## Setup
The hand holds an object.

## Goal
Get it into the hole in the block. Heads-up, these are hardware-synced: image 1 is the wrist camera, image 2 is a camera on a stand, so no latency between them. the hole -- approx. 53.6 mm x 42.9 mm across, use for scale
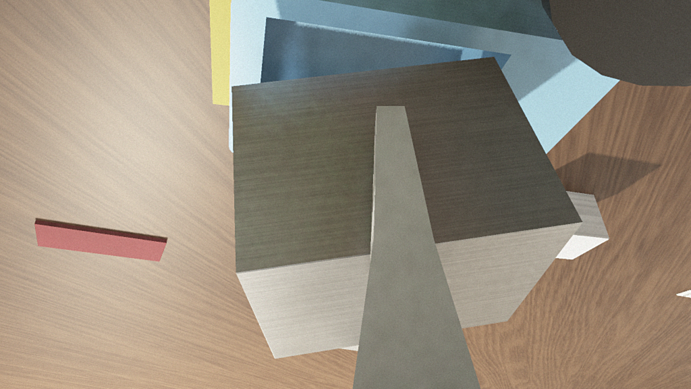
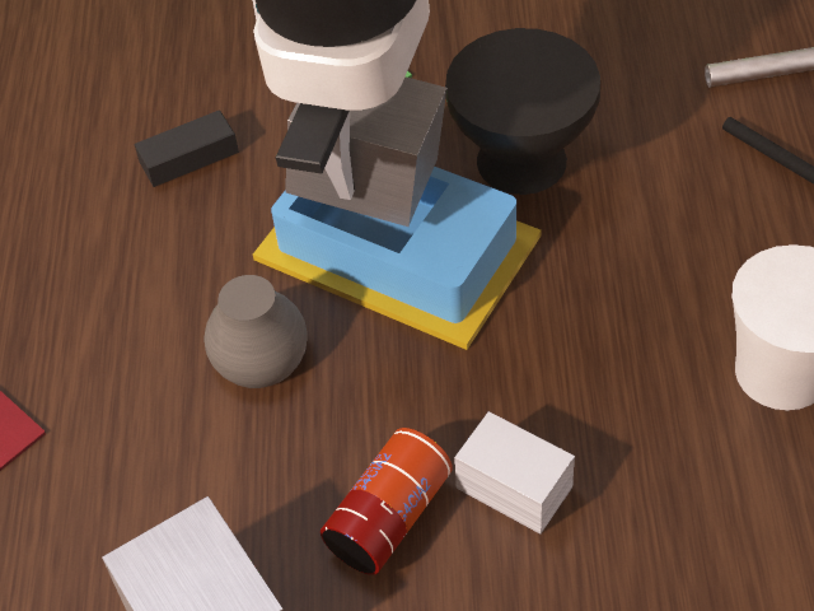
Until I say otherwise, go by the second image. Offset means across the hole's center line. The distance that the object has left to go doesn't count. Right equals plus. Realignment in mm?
1.8 mm

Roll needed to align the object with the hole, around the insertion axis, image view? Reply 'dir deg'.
cw 12.6

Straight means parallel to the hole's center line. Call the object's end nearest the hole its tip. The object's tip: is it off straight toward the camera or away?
Toward, by 2.0°.

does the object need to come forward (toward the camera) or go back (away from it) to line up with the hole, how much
forward, 1.2 mm

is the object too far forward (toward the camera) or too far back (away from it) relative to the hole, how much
too far back, 1.2 mm

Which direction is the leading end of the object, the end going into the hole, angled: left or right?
left
